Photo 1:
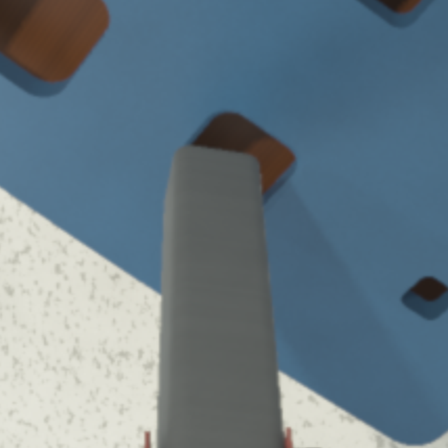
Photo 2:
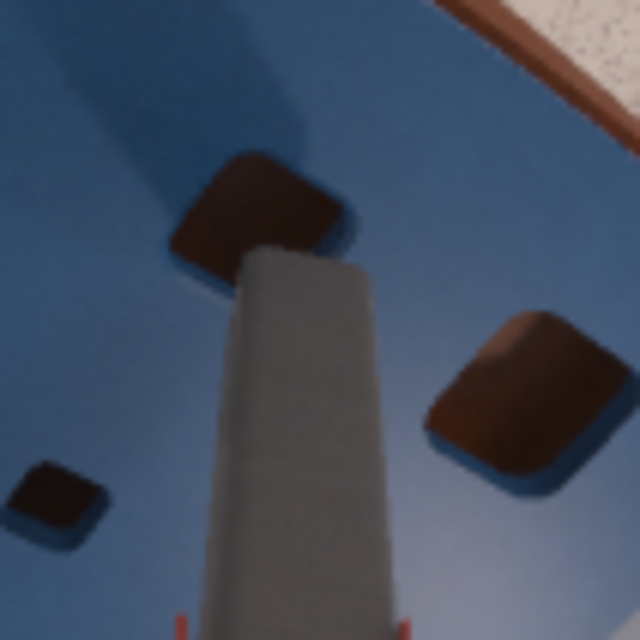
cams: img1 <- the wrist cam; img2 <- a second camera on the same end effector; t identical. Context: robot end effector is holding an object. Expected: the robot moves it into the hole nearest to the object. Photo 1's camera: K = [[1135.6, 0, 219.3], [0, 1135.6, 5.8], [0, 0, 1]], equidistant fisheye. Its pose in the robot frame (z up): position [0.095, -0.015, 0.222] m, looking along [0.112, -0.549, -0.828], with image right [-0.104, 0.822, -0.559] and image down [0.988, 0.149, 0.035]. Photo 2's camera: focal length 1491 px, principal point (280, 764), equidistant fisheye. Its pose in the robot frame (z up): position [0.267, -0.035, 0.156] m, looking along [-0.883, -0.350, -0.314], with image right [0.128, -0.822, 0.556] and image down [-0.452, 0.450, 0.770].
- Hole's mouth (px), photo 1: (236, 167)
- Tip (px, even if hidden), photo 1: (211, 183)
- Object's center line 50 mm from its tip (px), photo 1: (216, 386)
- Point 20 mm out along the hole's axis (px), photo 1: (219, 231)
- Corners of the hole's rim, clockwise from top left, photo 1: (224, 106), (305, 162), (247, 225), (168, 171)
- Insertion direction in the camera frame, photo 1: [0.16, -0.40, 0.90]
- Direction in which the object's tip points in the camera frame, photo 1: [-0.02, -0.41, 0.91]
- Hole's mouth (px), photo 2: (259, 238)
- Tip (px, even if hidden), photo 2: (297, 308)
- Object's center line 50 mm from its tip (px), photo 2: (293, 571)
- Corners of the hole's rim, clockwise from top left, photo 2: (242, 143), (364, 218), (275, 328), (154, 260)
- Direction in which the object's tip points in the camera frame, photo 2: [0.02, -0.71, 0.71]
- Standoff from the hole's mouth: 1.16 cm
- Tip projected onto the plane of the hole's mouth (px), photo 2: (281, 265)
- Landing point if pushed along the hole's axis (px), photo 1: (221, 148)
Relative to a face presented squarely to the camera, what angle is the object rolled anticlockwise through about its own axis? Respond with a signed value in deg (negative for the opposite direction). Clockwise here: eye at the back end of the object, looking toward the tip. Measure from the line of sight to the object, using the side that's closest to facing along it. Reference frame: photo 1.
-12
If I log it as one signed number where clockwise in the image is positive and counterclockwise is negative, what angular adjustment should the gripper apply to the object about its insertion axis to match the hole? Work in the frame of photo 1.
25°
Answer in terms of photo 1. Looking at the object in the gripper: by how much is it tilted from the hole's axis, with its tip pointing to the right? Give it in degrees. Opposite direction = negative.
-10
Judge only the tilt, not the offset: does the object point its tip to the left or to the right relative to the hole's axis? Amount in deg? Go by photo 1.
Left, 10°
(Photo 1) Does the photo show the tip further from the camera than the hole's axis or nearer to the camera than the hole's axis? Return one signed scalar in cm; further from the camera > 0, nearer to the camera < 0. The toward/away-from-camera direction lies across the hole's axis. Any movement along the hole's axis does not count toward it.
-0.30
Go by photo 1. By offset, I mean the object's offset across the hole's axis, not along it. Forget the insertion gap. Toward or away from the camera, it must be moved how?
Away from the camera
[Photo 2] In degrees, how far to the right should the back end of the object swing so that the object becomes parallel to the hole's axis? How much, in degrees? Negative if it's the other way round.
9
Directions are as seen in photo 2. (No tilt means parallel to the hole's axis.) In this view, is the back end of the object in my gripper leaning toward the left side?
Yes
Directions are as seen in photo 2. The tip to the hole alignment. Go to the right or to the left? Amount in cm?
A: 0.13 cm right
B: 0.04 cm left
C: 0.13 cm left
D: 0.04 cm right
C
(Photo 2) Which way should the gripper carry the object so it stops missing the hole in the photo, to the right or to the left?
It should carry it to the left.
